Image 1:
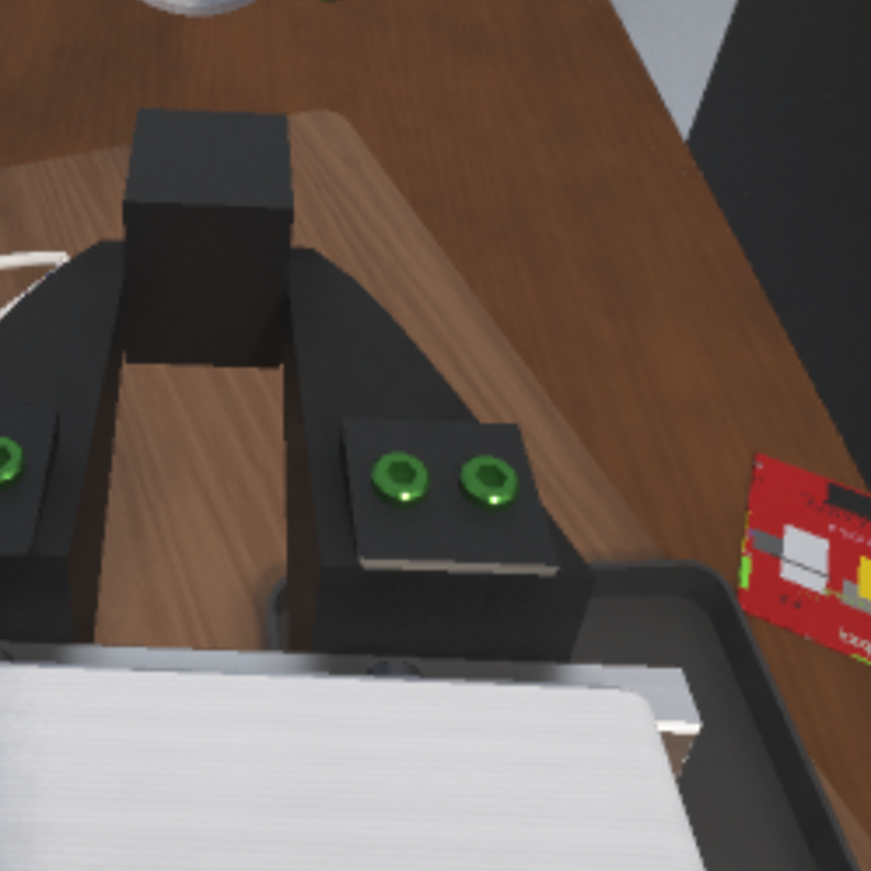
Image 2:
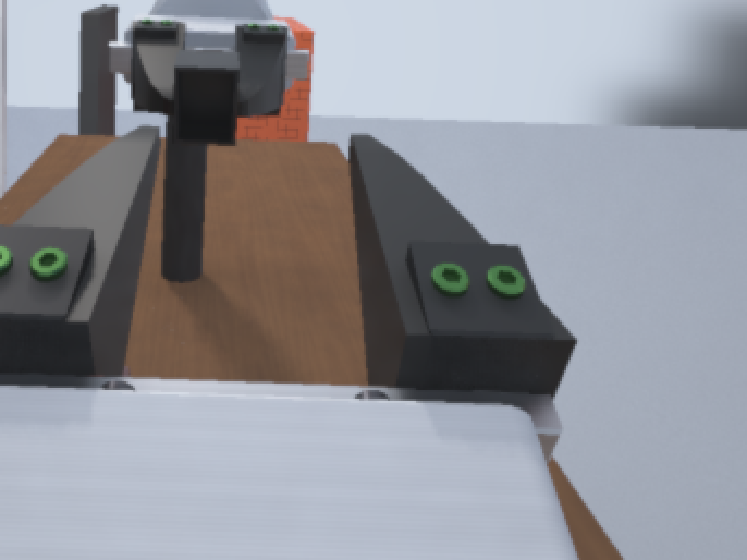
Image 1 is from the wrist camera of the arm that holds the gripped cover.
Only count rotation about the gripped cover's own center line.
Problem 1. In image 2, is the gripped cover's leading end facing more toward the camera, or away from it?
toward
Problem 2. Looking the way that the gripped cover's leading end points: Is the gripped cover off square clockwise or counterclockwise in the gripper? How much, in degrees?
0°
